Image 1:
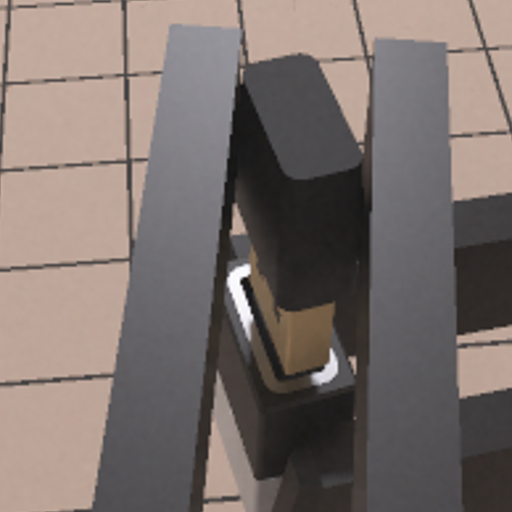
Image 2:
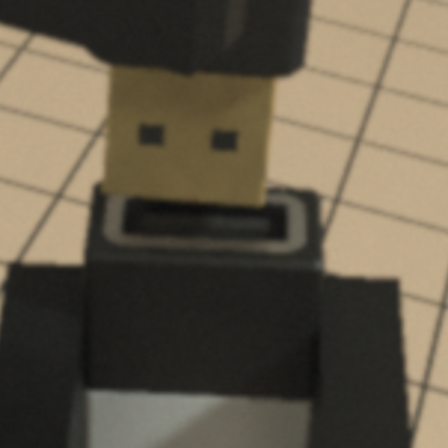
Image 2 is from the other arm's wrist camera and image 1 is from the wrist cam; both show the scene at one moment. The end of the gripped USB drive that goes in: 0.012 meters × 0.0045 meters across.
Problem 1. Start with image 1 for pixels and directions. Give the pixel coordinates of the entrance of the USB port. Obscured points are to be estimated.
[281, 323]
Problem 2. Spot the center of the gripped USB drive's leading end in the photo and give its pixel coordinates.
[288, 320]
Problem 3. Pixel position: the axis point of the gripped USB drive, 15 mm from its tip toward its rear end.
[294, 222]
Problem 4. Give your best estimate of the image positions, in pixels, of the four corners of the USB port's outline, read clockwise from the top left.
[238, 278], [286, 265], [327, 370], [277, 384]
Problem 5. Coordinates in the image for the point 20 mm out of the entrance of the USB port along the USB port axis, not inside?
[291, 199]
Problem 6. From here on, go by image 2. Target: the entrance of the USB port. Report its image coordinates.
[205, 219]
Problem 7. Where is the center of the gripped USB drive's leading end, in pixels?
[183, 185]
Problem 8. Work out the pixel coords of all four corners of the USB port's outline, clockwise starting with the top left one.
[123, 196], [288, 203], [289, 243], [119, 236]
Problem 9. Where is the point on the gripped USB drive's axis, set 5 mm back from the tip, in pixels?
[188, 129]
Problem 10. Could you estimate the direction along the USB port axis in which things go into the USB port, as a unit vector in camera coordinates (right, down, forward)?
[-0.03, 0.85, 0.53]
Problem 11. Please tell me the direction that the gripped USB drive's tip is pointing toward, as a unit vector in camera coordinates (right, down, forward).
[-0.07, 0.84, 0.53]
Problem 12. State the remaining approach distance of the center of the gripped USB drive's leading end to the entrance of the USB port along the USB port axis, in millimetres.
3 mm
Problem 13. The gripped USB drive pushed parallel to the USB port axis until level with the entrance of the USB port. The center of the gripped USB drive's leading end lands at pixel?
[182, 218]
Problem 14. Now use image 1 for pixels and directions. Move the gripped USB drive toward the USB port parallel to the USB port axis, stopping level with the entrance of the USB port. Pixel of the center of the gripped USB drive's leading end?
[286, 337]
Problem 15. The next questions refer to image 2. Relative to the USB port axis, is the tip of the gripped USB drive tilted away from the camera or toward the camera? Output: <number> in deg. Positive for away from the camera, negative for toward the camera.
0.2
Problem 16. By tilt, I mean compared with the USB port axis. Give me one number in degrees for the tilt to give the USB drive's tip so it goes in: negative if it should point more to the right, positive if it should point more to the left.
-2.3°
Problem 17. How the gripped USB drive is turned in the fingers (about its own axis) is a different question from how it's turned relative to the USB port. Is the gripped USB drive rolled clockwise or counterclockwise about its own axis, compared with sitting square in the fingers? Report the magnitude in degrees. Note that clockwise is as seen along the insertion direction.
21.9° counterclockwise
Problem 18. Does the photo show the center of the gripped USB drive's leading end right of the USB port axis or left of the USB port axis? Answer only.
Left
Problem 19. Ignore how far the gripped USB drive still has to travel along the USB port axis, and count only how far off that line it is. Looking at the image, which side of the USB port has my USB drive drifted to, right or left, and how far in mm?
Left, 2 mm
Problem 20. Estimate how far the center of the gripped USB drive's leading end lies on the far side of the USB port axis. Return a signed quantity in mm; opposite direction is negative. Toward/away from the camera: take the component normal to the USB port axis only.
0
